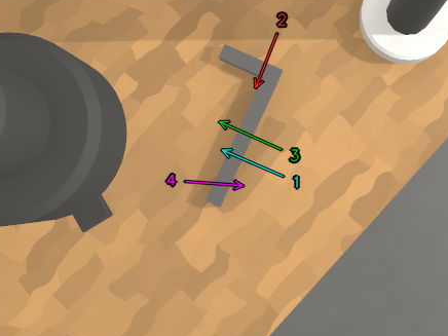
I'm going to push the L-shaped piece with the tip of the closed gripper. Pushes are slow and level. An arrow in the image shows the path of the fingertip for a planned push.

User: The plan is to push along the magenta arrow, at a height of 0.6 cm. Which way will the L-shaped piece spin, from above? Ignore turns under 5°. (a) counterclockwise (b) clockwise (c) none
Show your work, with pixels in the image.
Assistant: The push goes from [184, 181] to [242, 185].
In the image, it goes mostly right.
The center of mass is at [244, 116].
The push's line passes below the center of mass.
Pushing right, below the center of mass, turns it counterclockwise.
Answer: a
